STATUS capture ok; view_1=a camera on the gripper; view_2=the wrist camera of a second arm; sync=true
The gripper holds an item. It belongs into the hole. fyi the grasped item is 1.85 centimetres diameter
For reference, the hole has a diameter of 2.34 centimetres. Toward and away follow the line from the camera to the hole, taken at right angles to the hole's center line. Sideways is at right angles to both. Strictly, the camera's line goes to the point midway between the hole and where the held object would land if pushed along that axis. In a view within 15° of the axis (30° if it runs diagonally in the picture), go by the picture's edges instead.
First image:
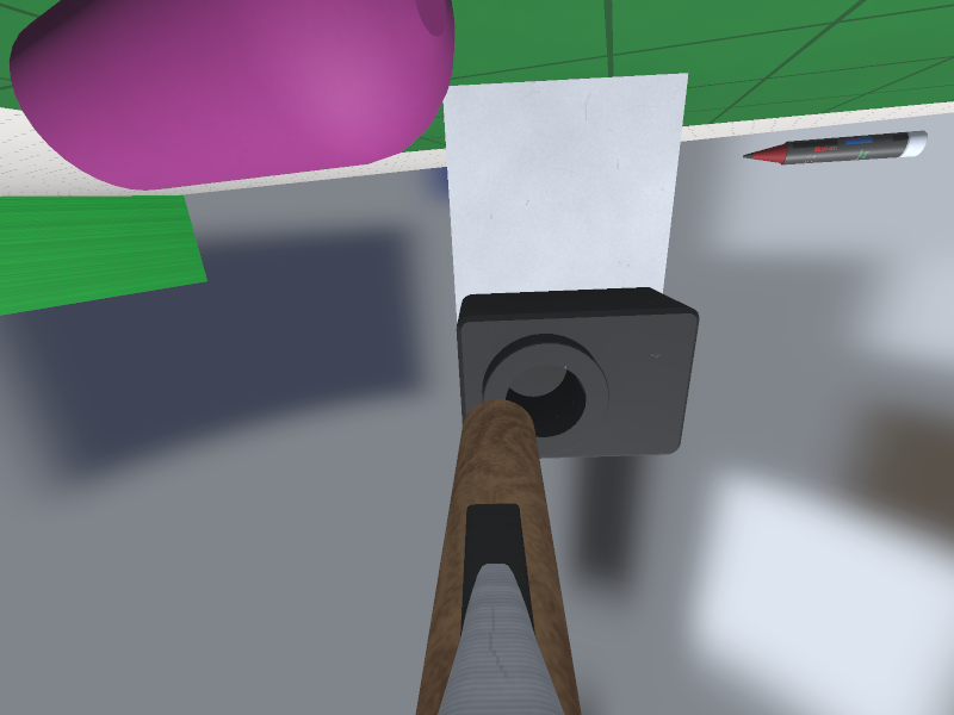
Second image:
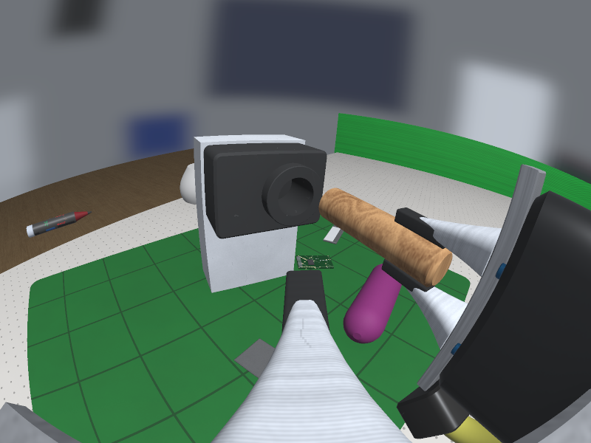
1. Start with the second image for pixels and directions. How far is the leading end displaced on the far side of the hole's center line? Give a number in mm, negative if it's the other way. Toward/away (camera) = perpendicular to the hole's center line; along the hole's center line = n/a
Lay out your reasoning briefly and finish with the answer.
The second image: leading end at (330, 202), hole at (296, 197)
The first image: leading end at (498, 427), hole at (545, 402)
Let g be the gap along the axis, d the offset away from the second image's camera, and s the offset downward in the second image
s ≈ -7.6 mm
In the second image it looks 17.3 mm out along the axis: 0.58 g + 0.81 d + 0.04 s = 17.3
In the first image it looks 2.8 mm out along the axis: 0.47 g - 0.66 d - 0.58 s = 2.8
Solving: g = 13.5 mm, d = 12.1 mm
Answer: 12.1

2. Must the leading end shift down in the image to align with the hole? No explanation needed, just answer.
Yes

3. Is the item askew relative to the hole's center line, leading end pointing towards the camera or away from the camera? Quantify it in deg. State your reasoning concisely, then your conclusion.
Leading end at (330, 202)
50 mm back along its center line: (398, 242)
If it were straight, that would be at (396, 243)
The difference has a component of 1.9 px away from the camera
At about 1.13 px/mm, that's 1.9 / 1.13 = 1.7 mm
Its back end leans asin(1.7 / 50) = 2° that way, so its leading end points towards the camera
Answer: Towards, 2°
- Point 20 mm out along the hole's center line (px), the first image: (557, 439)
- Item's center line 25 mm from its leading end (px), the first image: (498, 490)
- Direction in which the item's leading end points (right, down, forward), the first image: [0.05, -0.35, 0.94]
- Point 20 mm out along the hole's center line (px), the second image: (315, 209)
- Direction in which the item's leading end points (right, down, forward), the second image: [-0.51, -0.40, 0.76]
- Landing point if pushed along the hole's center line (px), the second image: (317, 194)
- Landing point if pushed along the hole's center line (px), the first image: (496, 404)

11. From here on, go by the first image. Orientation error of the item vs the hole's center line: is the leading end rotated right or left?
Right

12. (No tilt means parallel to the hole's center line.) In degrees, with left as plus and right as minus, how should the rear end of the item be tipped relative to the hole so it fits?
-2°
